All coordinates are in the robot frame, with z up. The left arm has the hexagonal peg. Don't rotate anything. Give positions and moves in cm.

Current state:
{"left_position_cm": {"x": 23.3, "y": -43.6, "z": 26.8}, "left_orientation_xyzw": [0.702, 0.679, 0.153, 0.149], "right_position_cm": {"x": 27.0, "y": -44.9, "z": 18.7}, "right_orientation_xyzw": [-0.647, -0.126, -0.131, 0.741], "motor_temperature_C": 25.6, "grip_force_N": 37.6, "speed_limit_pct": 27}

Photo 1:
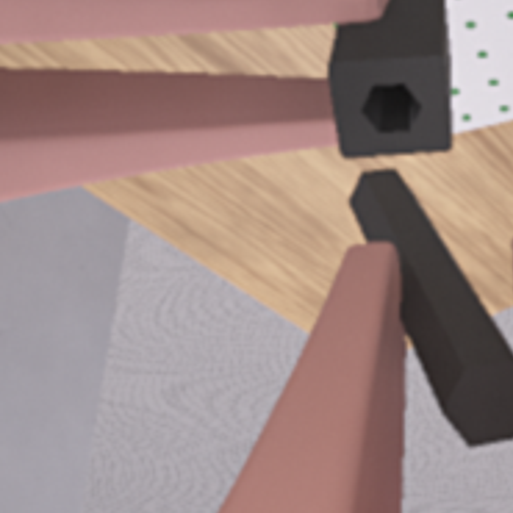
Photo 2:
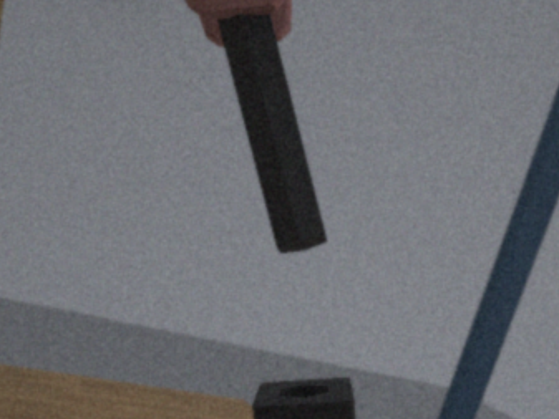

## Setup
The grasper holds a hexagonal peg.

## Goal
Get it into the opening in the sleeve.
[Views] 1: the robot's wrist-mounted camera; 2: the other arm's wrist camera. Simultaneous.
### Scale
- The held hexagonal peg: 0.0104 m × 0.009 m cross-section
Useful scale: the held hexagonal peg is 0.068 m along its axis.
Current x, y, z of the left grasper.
{"x": 23.3, "y": -43.6, "z": 26.8}

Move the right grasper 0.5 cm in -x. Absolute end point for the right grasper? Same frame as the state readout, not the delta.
{"x": 26.5, "y": -44.9, "z": 18.7}
